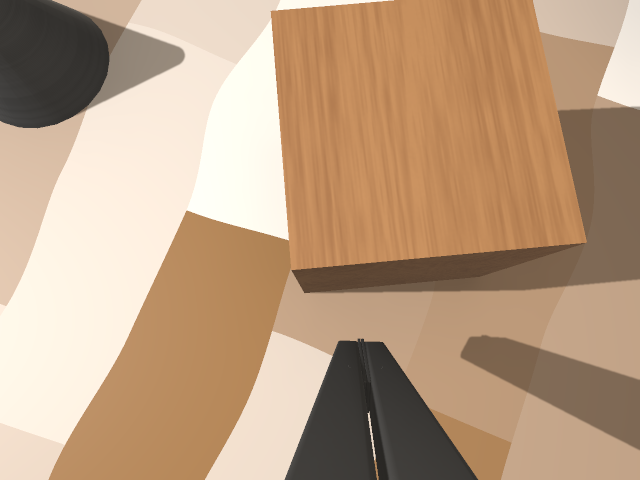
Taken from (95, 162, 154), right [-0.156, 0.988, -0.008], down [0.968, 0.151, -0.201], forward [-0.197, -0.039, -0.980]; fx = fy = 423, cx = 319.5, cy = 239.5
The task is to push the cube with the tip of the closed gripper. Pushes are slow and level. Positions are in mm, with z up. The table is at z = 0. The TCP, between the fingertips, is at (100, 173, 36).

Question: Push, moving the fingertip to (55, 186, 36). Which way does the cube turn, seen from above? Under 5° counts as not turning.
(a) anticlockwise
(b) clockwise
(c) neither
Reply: a

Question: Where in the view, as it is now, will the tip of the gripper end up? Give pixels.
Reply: (428, 199)

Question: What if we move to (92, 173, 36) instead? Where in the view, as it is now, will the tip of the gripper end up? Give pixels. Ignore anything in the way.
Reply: (364, 319)

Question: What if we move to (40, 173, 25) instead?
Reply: (382, 160)

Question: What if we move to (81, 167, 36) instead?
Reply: (347, 278)

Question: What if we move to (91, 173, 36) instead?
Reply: (364, 318)

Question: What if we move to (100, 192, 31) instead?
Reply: (426, 361)

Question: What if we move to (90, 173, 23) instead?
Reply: (360, 316)
